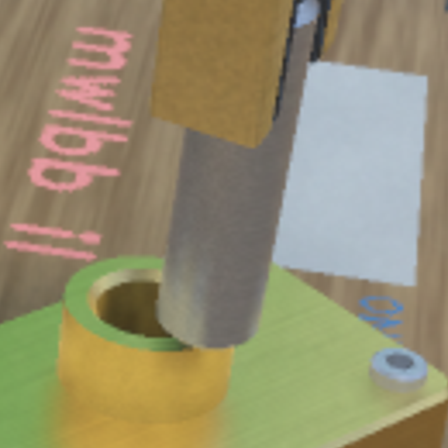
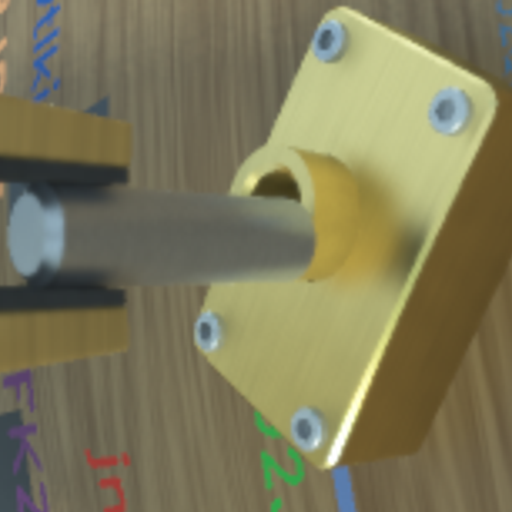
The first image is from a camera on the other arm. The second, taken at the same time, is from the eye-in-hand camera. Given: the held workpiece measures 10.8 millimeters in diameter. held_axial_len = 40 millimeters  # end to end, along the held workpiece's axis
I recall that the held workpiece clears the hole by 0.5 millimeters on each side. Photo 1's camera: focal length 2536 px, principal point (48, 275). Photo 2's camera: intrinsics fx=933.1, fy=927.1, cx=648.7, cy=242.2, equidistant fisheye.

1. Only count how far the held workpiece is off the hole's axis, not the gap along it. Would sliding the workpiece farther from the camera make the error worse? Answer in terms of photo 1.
No

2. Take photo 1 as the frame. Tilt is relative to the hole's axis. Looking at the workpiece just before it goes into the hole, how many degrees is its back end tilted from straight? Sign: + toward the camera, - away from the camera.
+4.1°

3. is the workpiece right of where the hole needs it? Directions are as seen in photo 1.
yes

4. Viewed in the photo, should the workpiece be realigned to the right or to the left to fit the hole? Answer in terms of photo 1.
Left
